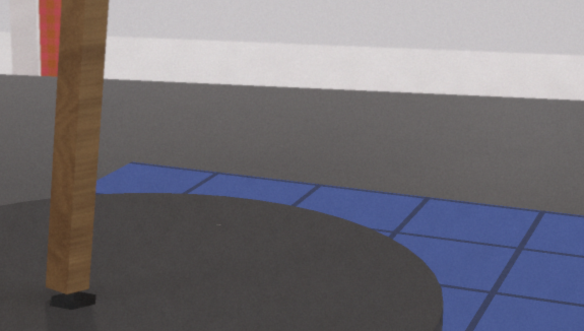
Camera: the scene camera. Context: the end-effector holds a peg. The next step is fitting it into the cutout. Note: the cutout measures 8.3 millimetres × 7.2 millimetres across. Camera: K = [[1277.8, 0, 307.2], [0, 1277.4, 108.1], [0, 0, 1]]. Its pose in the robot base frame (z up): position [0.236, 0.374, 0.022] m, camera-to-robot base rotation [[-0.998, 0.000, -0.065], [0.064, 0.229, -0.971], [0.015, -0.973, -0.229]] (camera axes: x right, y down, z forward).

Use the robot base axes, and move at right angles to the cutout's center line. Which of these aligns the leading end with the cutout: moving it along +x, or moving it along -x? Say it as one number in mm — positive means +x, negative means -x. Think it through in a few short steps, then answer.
Move right ≈ 0.8 mm, along [-0.99, -0.13, 0.00]
Move farther from the camera ≈ -0.4 mm, along [0.13, -0.99, 0.00]
x: 0.8 × -0.99 + -0.4 × 0.13 = -0.8 mm
=> -0.8
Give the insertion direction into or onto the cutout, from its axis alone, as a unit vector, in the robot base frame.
[0.00, 0.00, -1.00]
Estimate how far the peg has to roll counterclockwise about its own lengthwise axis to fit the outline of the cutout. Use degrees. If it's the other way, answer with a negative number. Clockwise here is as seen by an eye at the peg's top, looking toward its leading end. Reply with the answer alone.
-1
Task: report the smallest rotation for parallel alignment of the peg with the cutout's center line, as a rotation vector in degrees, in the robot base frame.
[8, 6, 0]
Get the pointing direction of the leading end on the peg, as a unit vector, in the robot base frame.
[0.10, -0.14, -0.99]
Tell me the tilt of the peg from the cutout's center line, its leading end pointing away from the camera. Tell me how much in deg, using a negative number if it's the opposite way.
8
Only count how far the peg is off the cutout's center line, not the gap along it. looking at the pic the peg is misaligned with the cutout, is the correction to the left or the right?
to the right
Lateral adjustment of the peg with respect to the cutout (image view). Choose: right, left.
Right
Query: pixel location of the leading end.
(67, 282)
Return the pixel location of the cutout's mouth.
(73, 300)
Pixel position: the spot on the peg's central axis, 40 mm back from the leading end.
(82, 47)
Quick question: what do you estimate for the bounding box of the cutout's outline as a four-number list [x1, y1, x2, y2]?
[49, 291, 95, 309]
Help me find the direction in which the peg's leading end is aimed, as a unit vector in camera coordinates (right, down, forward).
[-0.12, 0.93, 0.35]
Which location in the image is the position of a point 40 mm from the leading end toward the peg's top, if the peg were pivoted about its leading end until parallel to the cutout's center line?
(60, 37)
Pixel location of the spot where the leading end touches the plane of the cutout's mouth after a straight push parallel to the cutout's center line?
(68, 299)
